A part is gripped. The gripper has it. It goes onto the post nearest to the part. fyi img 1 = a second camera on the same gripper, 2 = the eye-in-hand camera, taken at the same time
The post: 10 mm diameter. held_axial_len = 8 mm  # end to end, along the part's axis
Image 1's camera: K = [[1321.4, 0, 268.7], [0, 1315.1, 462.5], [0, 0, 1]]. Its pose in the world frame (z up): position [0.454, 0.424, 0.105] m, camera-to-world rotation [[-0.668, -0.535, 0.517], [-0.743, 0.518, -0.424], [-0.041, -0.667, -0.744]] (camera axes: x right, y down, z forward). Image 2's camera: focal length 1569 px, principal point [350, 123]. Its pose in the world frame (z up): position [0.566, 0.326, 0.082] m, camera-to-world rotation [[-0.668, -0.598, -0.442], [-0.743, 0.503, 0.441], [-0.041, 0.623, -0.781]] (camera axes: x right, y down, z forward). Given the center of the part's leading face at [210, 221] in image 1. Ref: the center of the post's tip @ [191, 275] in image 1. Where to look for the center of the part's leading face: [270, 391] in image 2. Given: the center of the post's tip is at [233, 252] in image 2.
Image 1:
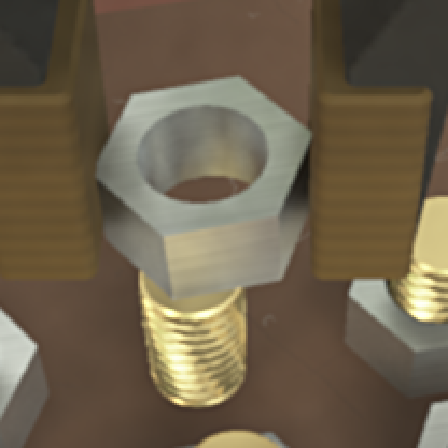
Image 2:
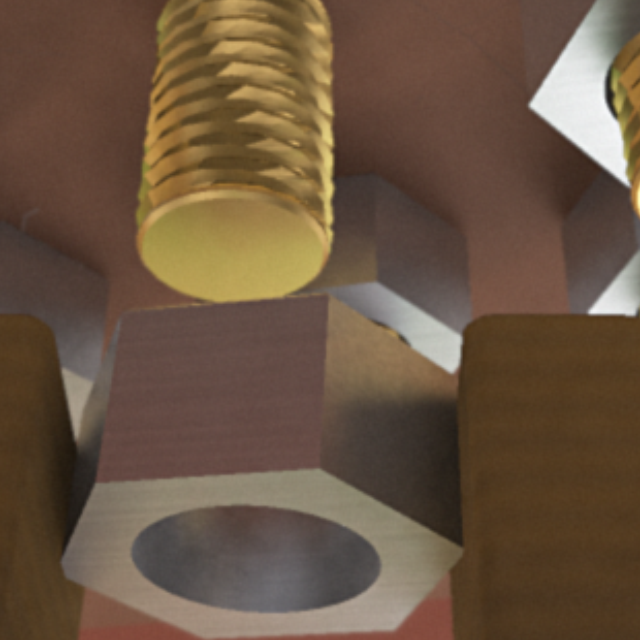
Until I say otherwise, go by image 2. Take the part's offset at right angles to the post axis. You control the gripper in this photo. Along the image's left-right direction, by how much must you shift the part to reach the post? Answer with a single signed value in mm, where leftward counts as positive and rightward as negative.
+2.1 mm

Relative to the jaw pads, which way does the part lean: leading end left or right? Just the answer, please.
right

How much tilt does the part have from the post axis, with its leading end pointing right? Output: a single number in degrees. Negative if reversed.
+2

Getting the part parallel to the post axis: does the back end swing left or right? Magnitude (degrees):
2° right

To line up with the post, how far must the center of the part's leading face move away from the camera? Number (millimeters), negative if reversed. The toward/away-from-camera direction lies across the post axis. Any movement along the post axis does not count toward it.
-0.1
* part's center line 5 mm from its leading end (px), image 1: [206, 182]
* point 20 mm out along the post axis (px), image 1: [178, 117]
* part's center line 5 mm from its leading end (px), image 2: [262, 488]
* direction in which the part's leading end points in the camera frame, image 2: [0.04, -0.77, 0.64]
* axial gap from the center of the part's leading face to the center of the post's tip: 7.8 mm
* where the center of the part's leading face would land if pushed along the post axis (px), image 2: [275, 255]
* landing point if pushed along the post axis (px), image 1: [213, 277]
